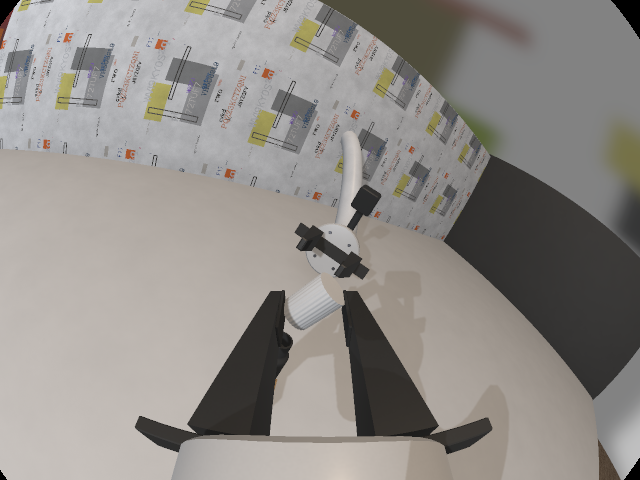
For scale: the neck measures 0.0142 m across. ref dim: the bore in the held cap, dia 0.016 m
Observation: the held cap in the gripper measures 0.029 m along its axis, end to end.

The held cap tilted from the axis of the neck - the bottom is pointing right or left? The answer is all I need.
left
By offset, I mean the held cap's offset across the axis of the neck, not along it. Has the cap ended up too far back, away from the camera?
Yes
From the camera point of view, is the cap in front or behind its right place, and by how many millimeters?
Behind, 1 mm
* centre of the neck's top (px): (282, 339)
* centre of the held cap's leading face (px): (295, 314)
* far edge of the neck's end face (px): (286, 332)
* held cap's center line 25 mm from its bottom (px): (328, 291)
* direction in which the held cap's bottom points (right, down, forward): [-0.74, 0.59, 0.33]
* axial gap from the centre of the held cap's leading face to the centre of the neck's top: 23 mm
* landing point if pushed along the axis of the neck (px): (282, 337)
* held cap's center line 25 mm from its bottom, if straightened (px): (312, 282)
